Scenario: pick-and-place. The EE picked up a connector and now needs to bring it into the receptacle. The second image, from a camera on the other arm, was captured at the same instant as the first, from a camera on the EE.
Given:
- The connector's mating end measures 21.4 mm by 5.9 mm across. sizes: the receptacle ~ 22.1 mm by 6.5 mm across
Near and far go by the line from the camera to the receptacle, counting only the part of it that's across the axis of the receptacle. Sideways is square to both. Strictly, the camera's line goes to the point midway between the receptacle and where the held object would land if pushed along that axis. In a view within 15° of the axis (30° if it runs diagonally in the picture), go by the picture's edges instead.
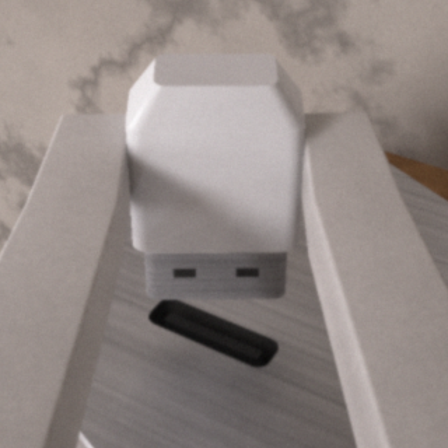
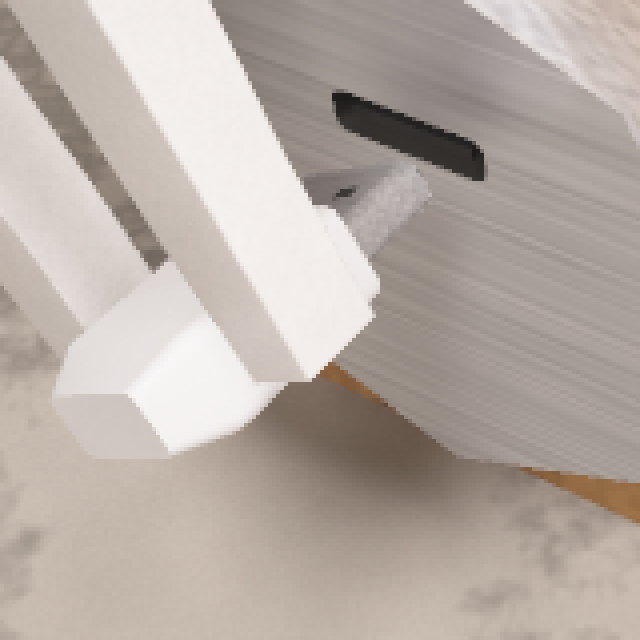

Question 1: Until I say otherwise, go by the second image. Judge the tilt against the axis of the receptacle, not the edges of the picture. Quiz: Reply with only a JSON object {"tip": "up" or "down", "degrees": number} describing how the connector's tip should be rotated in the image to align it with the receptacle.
{"tip": "up", "degrees": 2}
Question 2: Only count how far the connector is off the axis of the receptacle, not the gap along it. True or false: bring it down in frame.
False
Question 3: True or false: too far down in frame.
True
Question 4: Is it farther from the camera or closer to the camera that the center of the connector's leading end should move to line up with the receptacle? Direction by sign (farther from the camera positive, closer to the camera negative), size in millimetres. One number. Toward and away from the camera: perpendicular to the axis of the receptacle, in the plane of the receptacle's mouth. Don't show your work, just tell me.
-1
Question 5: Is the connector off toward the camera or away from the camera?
away from the camera
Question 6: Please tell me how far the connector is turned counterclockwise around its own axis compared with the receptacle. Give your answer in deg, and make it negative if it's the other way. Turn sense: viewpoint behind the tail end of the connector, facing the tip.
31
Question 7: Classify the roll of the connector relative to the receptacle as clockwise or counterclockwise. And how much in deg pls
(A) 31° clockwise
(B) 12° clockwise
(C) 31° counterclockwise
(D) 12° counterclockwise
C
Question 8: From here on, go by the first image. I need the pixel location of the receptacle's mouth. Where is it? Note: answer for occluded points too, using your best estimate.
(212, 331)
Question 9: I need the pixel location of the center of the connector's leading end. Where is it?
(216, 286)
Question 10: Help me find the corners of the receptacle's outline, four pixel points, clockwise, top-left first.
(165, 294), (283, 343), (263, 371), (143, 319)
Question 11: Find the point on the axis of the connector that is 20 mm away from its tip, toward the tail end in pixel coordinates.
(215, 185)
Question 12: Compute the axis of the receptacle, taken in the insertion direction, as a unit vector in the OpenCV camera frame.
[0.01, 0.87, 0.50]
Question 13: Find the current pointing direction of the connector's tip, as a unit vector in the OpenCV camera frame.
[-0.01, 0.85, 0.52]
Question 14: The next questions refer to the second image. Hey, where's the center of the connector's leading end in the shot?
(366, 187)
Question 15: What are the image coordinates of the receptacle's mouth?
(408, 135)
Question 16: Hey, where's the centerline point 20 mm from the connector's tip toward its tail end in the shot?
(246, 299)
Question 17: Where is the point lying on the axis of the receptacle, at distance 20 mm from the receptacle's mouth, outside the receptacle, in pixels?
(298, 244)
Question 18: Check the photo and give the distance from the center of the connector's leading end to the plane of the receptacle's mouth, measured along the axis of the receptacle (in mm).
8
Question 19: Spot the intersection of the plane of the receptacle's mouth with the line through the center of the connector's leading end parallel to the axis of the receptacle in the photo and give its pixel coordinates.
(409, 145)
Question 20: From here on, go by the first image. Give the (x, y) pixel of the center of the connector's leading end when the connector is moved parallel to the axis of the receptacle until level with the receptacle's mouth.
(217, 325)
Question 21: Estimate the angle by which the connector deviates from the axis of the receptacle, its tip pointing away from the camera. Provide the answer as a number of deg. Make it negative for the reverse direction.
1
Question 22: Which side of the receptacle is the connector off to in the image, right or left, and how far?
Right, 1 mm
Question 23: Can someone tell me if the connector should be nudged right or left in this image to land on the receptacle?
It should be nudged left.
